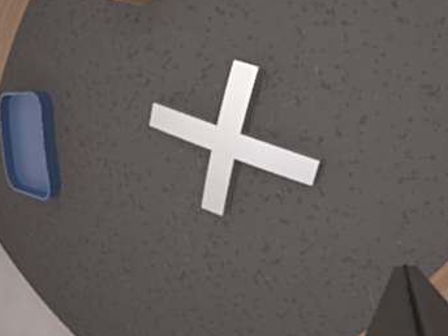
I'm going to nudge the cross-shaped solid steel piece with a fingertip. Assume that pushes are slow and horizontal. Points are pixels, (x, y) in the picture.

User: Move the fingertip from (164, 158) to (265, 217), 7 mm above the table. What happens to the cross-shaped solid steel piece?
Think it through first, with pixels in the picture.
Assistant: In the picture, it goes mostly right.
The center of mass is at (228, 140).
The push's line passes below the center of mass.
Pushing right, below the center of mass, turns it counterclockwise.
Answer: It slides, and turns counterclockwise by about 40° (seen from above).
